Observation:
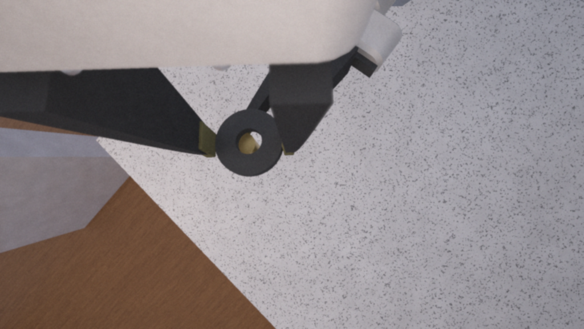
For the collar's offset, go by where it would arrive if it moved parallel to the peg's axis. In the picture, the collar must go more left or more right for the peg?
More left
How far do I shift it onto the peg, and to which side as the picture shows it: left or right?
7.6 mm to the left
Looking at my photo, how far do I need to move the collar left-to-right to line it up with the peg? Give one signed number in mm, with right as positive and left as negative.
-7.6 mm
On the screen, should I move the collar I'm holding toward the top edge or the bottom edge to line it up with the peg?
top
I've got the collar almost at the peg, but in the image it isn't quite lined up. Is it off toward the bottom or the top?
bottom
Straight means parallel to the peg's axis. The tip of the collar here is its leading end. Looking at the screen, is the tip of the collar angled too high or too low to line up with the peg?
Too low
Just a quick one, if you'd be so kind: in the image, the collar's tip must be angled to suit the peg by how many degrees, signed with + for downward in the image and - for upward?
-6°
